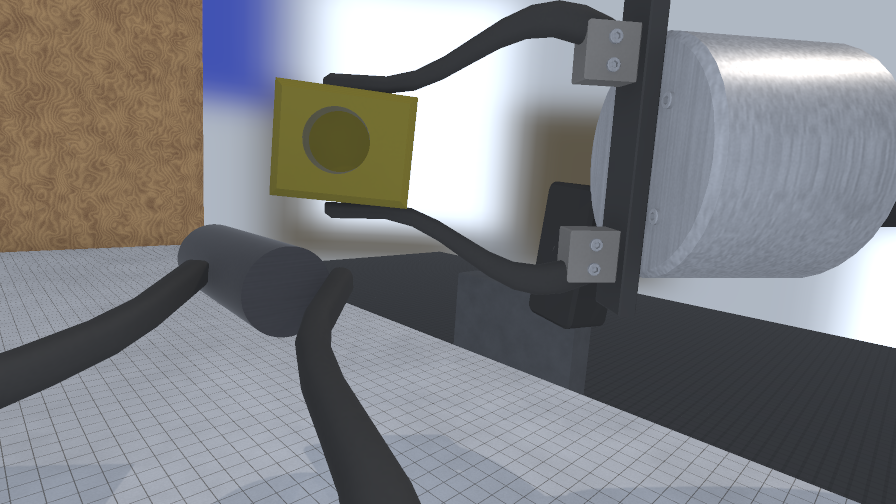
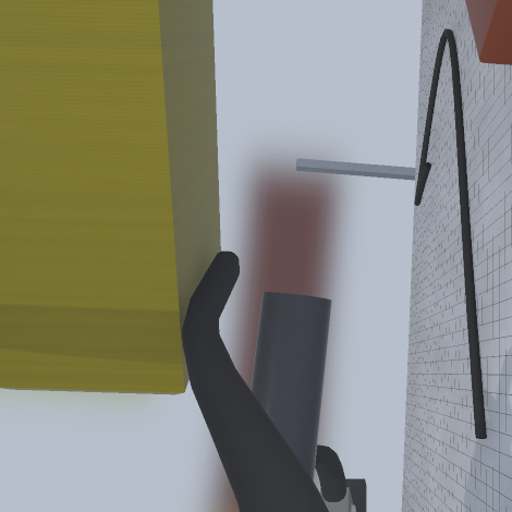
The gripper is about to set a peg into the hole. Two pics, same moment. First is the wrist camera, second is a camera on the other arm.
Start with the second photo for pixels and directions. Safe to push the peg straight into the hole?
Not yet. Tilt the peg's back end 9.8° right and 30.3° farther from the camera, pivoting on its tip. Shift the peg 38 mm left and 22 mm closer to the camera. Then push it straight in.
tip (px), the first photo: [214, 257]
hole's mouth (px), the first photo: [336, 140]
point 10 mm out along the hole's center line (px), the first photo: [333, 139]
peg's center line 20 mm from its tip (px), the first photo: [240, 269]
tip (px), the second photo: [297, 296]
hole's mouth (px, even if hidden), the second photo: [124, 331]
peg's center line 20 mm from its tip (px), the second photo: [287, 378]
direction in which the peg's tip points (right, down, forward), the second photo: [0.11, -0.98, 0.17]
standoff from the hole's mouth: 6 mm
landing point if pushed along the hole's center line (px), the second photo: [297, 274]
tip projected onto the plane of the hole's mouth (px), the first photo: [221, 252]
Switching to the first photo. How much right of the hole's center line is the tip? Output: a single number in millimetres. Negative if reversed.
-32
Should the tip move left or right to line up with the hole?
right
